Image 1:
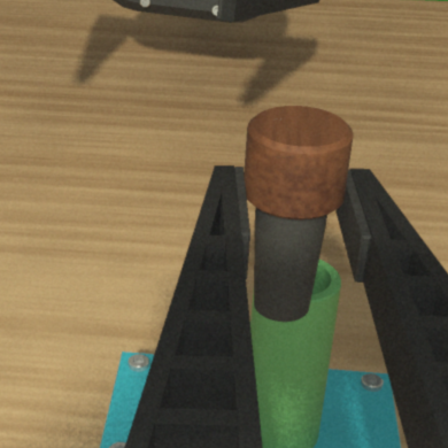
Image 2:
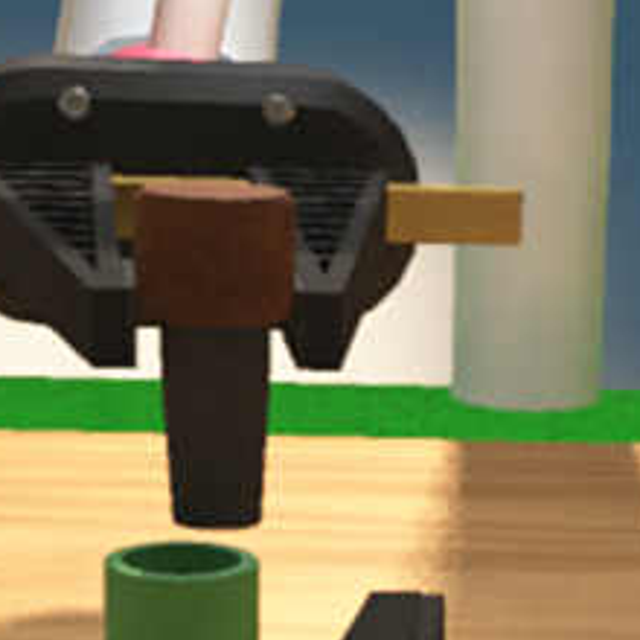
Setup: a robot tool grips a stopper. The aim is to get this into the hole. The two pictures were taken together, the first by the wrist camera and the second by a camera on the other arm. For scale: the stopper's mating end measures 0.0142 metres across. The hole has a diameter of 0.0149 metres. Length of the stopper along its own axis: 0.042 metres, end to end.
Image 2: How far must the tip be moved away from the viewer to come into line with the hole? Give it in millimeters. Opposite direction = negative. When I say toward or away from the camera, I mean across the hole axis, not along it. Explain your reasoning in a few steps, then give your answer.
Image 2: tip at (217, 520), hole at (181, 559)
Image 1: tip at (281, 305), hole at (298, 276)
Let g be the gap along the axis, d the offset away from image 2's camera, and s the offset to the right in image 2
s ≈ 4.5 mm
In image 2 it looks 5.1 mm out along the axis: 0.96 g + 0.26 d = 5.1
In image 1 it looks -6.5 mm out along the axis: 0.83 g - 0.56 d - 0.07 s = -6.5
Solving: g = 1.7 mm, d = 13.5 mm
Answer: -13.5

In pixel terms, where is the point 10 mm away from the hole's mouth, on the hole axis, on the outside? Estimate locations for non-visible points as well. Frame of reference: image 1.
(302, 238)

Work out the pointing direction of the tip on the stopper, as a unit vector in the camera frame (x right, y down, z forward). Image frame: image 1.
[-0.01, 0.84, 0.54]

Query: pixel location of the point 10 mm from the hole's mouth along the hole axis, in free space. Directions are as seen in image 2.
(180, 480)

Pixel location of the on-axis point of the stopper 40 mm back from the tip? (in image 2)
(214, 206)

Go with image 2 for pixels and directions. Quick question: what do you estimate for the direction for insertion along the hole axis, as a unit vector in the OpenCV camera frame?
[-0.05, 0.93, 0.36]

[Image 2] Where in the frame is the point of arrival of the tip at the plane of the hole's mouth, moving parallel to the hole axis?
(217, 532)

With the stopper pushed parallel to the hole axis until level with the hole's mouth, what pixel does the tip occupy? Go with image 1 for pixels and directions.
(280, 310)
